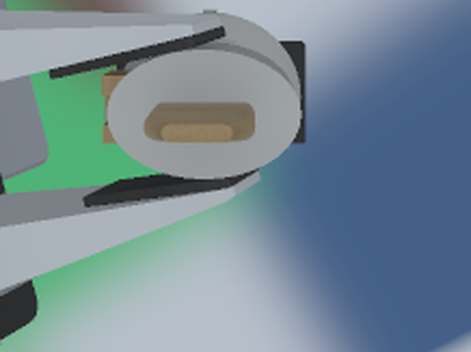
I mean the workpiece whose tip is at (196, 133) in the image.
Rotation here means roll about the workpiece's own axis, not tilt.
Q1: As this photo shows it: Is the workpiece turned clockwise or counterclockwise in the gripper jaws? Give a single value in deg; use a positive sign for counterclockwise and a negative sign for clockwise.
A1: -14.0
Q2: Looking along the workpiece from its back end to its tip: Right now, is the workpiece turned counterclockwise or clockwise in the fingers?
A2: Counterclockwise
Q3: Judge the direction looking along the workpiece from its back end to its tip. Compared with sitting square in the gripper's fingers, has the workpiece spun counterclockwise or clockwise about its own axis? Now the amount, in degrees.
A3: 14.0° counterclockwise
